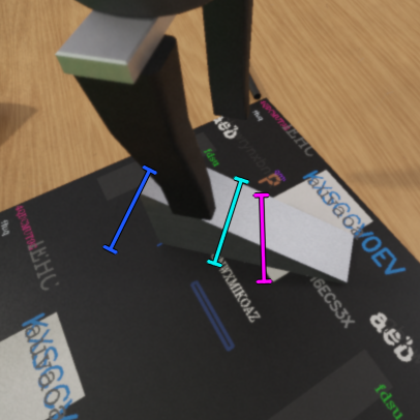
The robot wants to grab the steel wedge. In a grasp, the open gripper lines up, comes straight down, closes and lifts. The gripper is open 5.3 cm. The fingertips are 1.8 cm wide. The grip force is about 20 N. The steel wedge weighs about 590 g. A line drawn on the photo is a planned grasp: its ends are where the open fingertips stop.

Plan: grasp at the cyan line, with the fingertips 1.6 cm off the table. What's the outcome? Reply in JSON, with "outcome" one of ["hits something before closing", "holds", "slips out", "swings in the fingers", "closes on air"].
{"outcome": "holds"}
